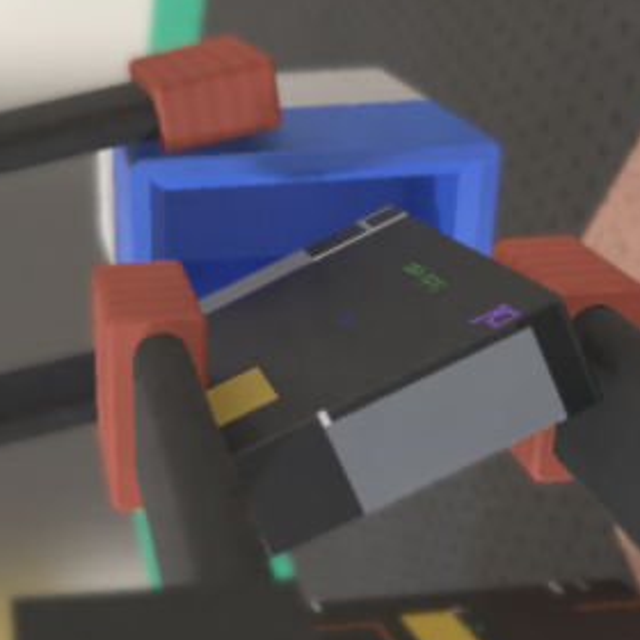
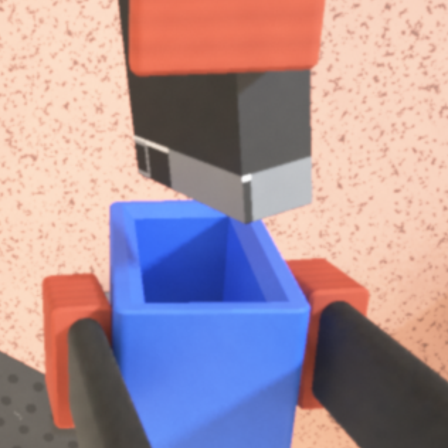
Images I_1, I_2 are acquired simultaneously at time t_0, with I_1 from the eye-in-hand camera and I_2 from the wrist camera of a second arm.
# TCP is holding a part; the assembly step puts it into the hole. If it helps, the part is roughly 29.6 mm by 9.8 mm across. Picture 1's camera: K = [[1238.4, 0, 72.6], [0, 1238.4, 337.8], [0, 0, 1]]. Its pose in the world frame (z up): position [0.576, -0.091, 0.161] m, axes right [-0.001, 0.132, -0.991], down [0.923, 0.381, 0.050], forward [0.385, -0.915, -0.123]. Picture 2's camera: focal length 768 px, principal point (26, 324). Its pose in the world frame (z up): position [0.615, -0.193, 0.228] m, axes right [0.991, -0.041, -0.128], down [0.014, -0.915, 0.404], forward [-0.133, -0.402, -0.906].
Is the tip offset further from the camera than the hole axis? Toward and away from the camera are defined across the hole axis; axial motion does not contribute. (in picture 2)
No
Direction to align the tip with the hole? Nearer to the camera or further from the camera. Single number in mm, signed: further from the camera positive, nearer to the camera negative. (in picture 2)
5.3
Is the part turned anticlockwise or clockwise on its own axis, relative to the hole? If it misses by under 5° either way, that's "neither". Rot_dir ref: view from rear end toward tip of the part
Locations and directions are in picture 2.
Anticlockwise
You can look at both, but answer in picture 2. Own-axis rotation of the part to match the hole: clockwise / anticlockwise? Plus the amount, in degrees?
Clockwise, 24°
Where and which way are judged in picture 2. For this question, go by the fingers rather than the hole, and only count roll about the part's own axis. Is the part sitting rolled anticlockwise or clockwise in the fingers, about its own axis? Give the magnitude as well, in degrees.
Anticlockwise, 24°
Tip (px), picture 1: (289, 301)
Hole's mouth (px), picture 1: (314, 251)
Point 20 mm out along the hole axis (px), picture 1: (360, 310)
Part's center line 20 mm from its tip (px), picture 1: (333, 347)
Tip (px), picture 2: (215, 188)
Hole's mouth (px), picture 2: (193, 245)
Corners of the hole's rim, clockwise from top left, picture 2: (134, 208), (229, 206), (271, 295), (145, 296)
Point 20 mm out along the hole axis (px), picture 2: (200, 115)
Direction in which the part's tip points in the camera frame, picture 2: [0.18, 0.87, 0.45]
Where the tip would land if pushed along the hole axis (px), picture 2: (211, 259)
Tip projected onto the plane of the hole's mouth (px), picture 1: (268, 269)
